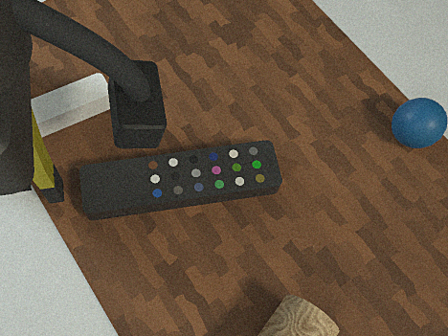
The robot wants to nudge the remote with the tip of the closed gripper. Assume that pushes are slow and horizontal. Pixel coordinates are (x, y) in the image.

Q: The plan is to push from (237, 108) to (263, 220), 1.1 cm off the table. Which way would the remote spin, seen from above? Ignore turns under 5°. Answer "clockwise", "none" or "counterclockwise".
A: clockwise
